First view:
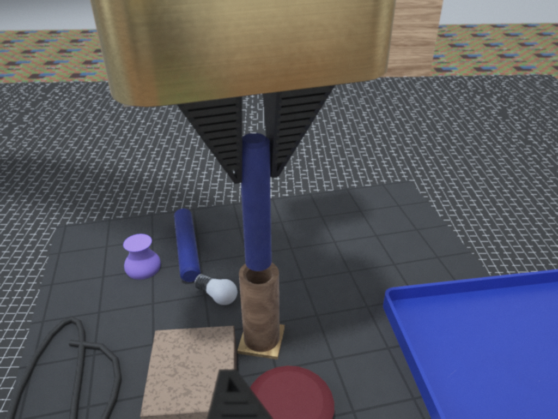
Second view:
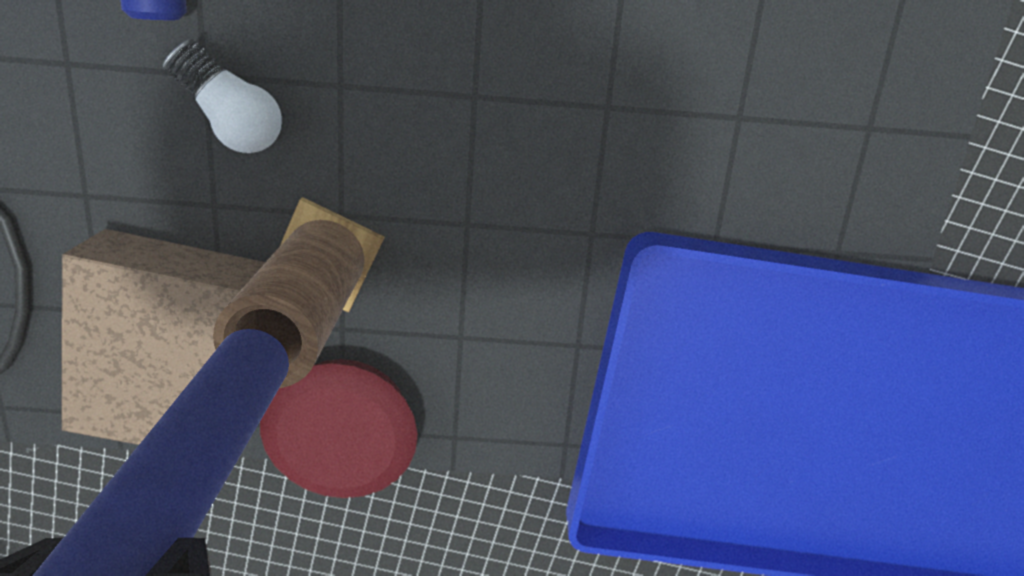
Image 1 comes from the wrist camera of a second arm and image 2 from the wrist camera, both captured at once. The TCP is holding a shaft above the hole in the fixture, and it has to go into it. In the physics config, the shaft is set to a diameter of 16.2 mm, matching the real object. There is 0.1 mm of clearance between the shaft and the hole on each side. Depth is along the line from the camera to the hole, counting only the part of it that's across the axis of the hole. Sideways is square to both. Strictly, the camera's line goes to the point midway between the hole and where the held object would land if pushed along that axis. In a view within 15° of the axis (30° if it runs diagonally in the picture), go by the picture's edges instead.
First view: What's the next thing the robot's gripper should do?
It's lined up and straight, so slide it straight in.
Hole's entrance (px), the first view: (258, 272)
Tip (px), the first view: (258, 264)
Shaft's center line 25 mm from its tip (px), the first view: (257, 232)
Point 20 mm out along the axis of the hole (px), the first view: (257, 248)
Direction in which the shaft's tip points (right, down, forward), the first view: [0.00, 0.82, 0.58]
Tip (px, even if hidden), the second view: (256, 357)
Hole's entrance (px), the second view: (265, 343)
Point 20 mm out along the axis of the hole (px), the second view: (237, 383)
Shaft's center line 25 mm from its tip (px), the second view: (217, 414)
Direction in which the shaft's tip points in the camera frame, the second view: [0.00, -0.37, 0.93]
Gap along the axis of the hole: 0.0071 m
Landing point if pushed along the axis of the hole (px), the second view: (265, 343)
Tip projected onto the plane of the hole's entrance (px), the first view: (258, 272)
